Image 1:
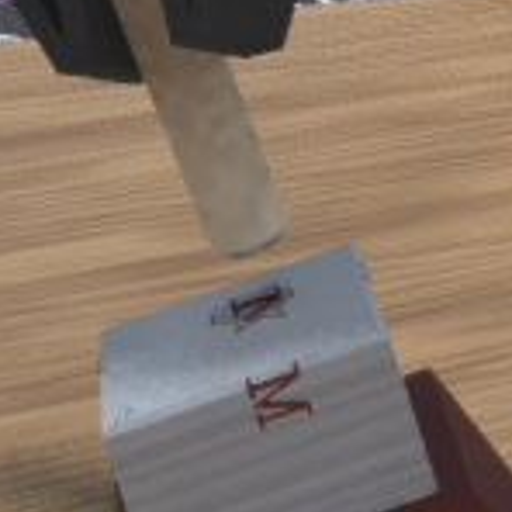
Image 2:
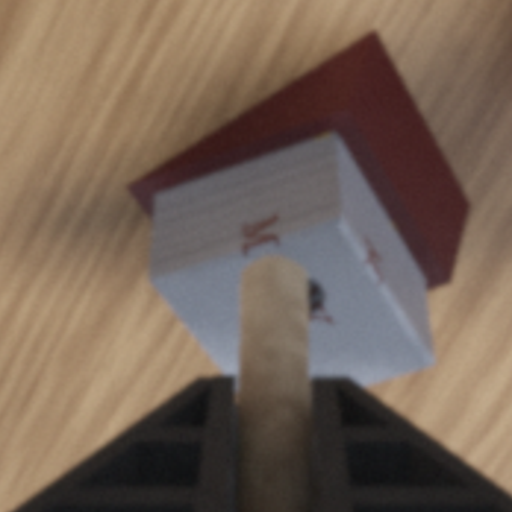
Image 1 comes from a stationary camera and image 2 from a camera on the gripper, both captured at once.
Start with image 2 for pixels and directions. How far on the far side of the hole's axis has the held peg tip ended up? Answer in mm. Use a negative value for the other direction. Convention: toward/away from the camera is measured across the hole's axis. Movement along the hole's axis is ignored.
-9
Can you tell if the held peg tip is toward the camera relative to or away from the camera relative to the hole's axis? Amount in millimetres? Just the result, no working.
9 mm toward
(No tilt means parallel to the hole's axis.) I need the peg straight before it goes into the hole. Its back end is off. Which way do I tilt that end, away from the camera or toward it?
Toward the camera.
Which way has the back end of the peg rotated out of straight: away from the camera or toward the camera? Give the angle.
Away from the camera, 6°
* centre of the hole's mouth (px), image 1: (251, 305)
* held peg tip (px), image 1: (254, 244)
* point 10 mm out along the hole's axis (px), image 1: (219, 206)
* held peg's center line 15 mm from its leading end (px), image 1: (199, 105)
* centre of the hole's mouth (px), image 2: (291, 297)
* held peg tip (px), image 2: (274, 268)
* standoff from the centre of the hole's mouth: 3 mm
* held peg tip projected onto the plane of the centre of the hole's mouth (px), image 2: (273, 249)
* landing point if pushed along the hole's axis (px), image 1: (264, 273)
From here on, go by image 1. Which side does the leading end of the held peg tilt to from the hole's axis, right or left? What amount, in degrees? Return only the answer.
3° right
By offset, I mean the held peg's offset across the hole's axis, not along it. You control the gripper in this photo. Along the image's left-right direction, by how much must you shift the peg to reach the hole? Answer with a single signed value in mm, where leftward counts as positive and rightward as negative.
+2 mm
